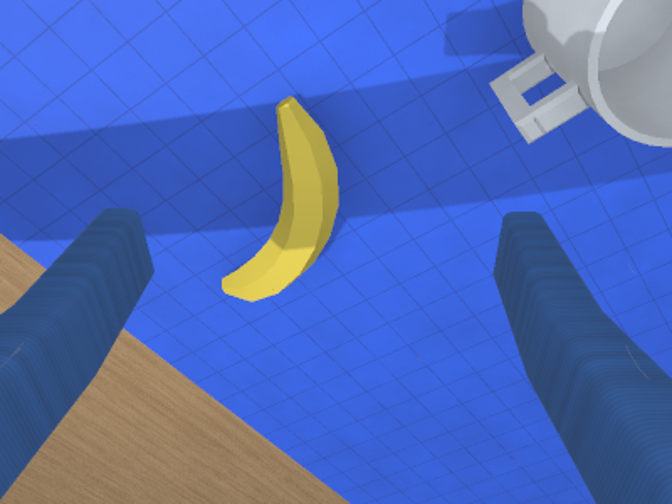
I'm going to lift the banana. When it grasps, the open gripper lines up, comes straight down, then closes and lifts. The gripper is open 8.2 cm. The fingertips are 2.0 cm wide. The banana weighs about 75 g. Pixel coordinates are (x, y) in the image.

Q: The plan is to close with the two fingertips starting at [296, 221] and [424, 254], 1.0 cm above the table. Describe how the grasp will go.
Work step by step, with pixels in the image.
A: Way in: a finger hits the banana at [288, 239].
Answer: A finger hits the banana on the way in.
